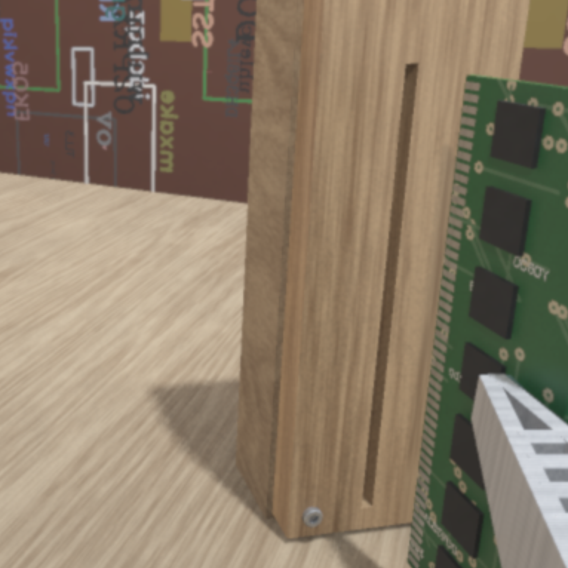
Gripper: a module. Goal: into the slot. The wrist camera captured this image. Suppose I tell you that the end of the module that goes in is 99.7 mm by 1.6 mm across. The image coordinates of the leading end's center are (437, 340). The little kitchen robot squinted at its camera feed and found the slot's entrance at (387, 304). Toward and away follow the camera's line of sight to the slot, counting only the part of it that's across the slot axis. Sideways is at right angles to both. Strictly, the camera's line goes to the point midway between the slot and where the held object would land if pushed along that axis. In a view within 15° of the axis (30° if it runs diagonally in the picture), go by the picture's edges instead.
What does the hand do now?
It's lined up and straight, so slide it straight in.
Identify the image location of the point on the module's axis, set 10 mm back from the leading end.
(470, 365)
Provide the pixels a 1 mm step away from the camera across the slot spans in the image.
4.0
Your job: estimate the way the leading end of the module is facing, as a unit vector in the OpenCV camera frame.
[-0.17, -0.26, 0.95]
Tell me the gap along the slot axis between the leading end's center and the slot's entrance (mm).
18 mm
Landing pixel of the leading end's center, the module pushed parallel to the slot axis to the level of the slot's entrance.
(387, 304)
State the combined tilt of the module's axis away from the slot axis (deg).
0 degrees
